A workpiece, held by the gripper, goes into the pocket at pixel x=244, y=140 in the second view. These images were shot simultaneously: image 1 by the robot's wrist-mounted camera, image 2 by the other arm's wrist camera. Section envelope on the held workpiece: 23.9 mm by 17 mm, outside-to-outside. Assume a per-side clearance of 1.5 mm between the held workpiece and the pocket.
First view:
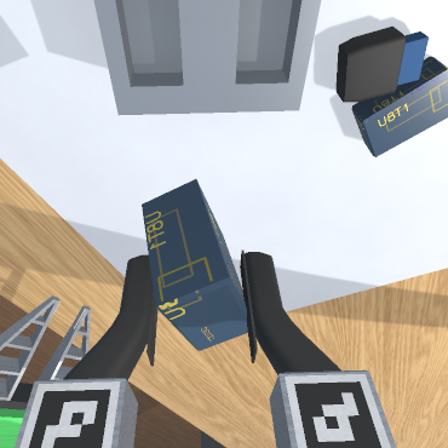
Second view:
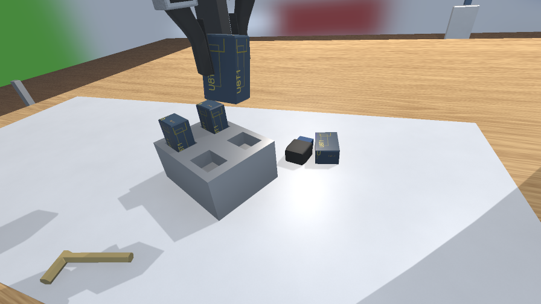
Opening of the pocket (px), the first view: x=266, y=40
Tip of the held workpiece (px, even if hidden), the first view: x=185, y=219
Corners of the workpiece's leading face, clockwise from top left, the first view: x=146, y=203, x=193, y=180, x=219, y=233, x=177, y=250
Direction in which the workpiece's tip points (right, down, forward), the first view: [-0.20, -0.76, 0.61]
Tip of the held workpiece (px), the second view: x=227, y=99
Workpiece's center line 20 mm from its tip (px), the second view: x=226, y=67
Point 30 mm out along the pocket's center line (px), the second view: x=239, y=110
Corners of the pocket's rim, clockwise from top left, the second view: x=226, y=140, x=242, y=131, x=261, y=140, x=245, y=150
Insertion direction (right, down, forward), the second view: [0.09, 0.83, 0.56]
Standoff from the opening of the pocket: 57.1 mm
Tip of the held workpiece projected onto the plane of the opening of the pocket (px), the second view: x=240, y=168
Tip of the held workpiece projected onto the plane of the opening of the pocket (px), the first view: x=186, y=129
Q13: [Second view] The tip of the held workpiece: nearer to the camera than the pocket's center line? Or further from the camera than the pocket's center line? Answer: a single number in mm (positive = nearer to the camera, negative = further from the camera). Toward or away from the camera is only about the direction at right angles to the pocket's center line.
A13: +41.3
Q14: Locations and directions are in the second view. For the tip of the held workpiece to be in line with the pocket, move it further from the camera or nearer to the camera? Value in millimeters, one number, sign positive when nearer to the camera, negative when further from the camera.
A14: -41.3
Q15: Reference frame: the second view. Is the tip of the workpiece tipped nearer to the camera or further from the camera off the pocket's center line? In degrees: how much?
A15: 6° nearer
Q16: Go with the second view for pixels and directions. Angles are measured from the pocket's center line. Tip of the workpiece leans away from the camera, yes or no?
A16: No
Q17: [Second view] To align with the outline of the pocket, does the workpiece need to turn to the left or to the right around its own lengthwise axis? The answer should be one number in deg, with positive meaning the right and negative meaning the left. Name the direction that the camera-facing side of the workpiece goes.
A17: -20
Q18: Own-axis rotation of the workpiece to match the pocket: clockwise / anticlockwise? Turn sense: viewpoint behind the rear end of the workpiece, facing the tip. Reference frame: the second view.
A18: Clockwise
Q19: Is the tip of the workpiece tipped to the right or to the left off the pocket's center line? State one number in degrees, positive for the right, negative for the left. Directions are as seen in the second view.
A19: -8
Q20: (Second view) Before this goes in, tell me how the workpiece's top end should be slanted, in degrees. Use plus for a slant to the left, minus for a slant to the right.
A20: +8°
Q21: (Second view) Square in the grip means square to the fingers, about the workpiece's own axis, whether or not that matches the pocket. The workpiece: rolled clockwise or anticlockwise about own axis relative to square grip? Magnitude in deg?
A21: 20° anticlockwise
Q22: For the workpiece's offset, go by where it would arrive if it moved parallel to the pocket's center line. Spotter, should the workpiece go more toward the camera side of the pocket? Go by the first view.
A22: Yes
